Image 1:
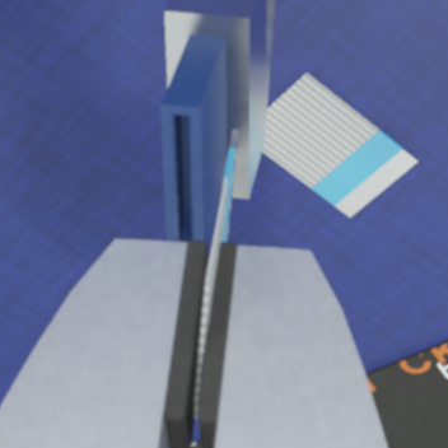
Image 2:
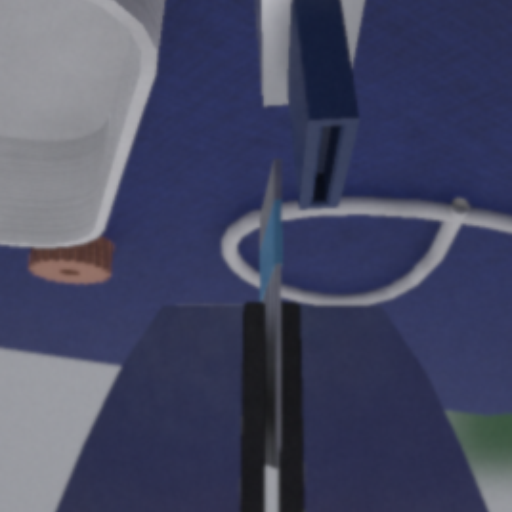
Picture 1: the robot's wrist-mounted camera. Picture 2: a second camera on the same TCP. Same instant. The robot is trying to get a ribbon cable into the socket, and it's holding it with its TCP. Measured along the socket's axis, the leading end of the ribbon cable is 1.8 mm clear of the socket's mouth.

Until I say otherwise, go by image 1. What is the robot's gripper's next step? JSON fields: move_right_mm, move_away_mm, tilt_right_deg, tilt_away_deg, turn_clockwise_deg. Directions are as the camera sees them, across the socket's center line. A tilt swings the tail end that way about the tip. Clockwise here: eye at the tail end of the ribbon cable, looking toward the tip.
{"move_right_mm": -5.6, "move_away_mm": 1.9, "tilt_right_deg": -3, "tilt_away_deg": 4, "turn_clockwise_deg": -5}
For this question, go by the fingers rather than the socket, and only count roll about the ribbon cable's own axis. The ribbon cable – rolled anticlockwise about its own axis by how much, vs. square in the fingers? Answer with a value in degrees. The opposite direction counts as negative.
-5
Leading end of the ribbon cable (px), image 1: [229, 194]
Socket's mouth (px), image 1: [183, 182]
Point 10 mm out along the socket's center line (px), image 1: [164, 235]
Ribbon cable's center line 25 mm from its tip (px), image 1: [204, 333]
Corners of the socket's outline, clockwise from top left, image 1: [173, 116], [188, 117], [191, 245], [178, 243]
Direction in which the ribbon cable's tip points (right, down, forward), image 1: [0.08, -0.52, 0.85]
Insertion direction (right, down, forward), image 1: [0.16, -0.56, 0.81]
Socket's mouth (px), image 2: [325, 169]
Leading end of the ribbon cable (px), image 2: [269, 191]
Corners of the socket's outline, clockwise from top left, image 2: [323, 127], [342, 126], [326, 203], [312, 204]
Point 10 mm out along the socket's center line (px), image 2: [335, 261]
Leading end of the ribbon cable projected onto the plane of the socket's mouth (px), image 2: [268, 175]
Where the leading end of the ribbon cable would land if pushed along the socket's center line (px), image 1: [232, 185]
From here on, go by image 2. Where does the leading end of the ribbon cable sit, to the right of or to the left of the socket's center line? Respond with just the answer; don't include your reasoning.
Left
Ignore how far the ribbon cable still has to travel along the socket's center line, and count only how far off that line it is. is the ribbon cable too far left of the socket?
yes
